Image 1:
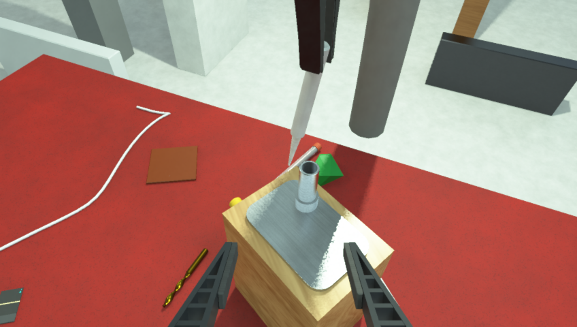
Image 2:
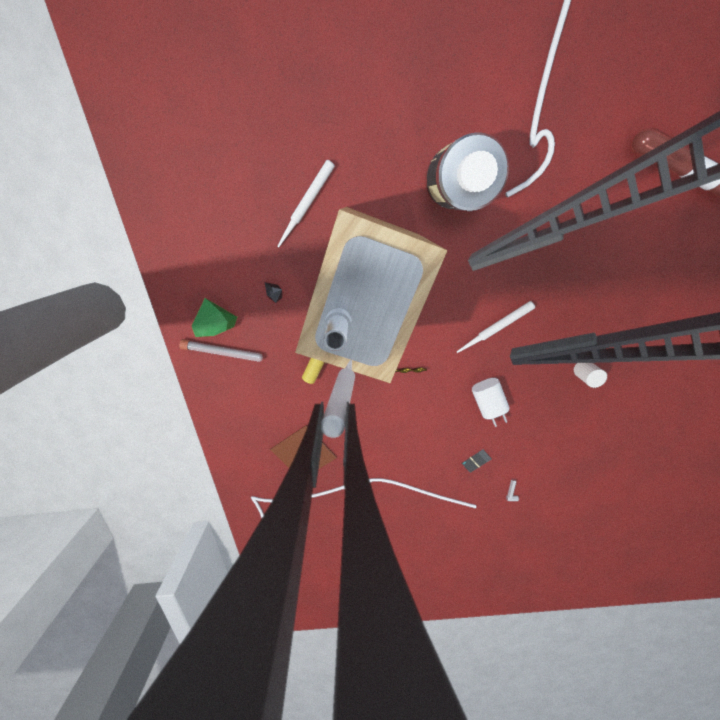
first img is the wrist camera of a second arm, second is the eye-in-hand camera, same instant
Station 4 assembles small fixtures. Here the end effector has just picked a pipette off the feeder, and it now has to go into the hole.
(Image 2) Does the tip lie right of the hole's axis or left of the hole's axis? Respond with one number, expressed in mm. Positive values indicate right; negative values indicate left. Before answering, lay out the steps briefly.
Tip at (350, 360), hole at (335, 340)
Gap along the axis ≈ 5.7 mm
Pushed straight in, it lands at (351, 357)
Its miss has a component of 17.8 px right
Scale that way ≈ 1.66 px/mm
Offset = 17.8 / 1.66 = 10.7 mm
=> 10.7
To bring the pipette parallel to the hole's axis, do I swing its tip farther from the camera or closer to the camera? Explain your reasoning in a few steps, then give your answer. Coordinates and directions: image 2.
If it were straight, the pipette would be seen about 23° from end-on
It's seen about 16° from end-on
Its tail end leans 23 - 16 = 7° closer to the camera, so its tip points farther from the camera
=> closer
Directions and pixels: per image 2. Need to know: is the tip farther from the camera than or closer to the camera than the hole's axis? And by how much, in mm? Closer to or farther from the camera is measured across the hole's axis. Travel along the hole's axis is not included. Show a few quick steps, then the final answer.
Image 2: tip at (350, 360), hole at (335, 340)
Image 1: tip at (288, 165), hole at (309, 167)
Let g be the gap along the axis, d the offset away from image 2's camera, and s the offset to the right in image 2
s ≈ 10.7 mm
In image 2 it looks 10.2 mm out along the axis: 0.35 g + 0.93 d - 0.06 s = 10.2
In image 1 it looks 0.4 mm out along the axis: 0.66 g + 0.37 d - 0.65 s = 0.4
Solving: g = 5.8 mm, d = 9.5 mm
=> farther, 9.5 mm
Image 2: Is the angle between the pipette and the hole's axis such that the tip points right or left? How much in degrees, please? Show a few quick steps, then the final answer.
Tip at (350, 360)
50 mm back along its center line: (342, 389)
If it were straight, that would be at (348, 402)
The difference has a component of 7.1 px left
At about 2.14 px/mm, that's 7.1 / 2.14 = 3.3 mm
Its tail end leans asin(3.3 / 50) = 4° that way, so its tip points right
=> right, 4°
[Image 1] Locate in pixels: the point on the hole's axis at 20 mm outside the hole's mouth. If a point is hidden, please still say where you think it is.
(311, 147)
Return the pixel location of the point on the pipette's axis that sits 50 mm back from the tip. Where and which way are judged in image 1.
(304, 108)
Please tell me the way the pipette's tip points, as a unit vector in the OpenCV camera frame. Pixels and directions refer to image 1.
[-0.18, 0.64, 0.75]
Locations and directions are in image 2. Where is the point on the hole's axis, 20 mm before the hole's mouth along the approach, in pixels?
(332, 353)
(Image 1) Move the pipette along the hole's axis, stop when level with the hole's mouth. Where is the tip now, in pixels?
(288, 170)
